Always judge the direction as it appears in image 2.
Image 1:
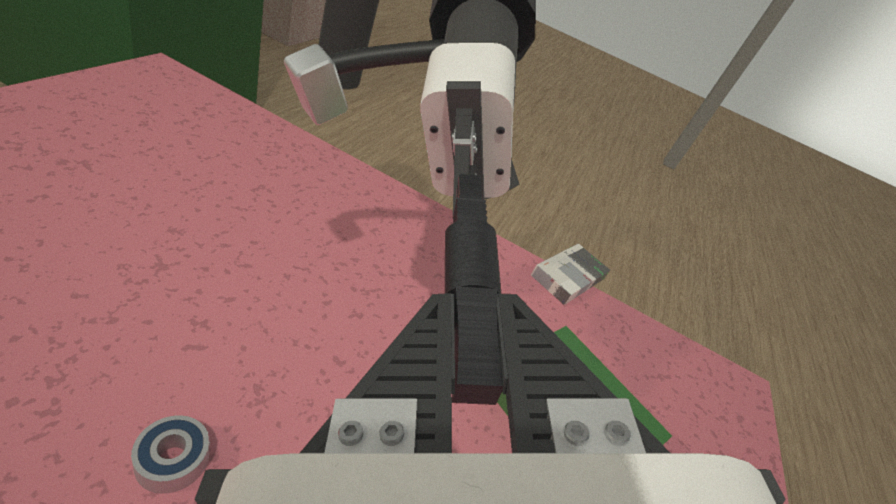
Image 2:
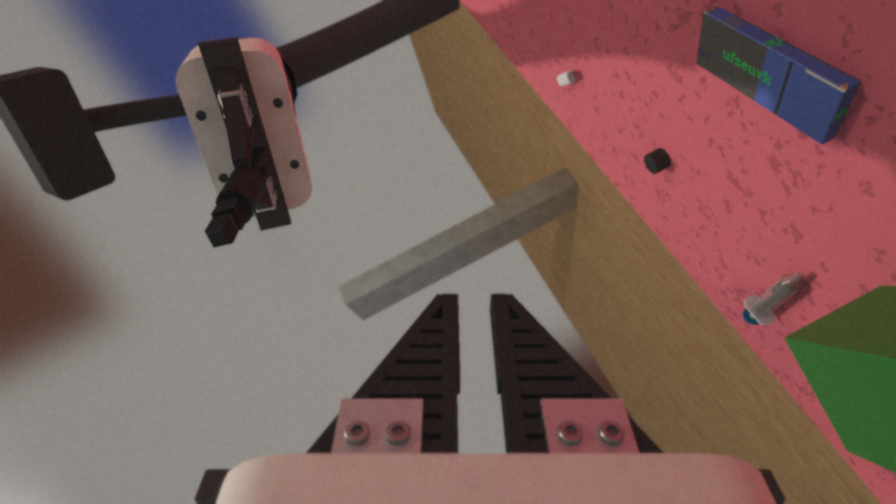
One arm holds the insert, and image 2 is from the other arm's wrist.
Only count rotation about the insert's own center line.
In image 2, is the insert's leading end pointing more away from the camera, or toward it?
toward
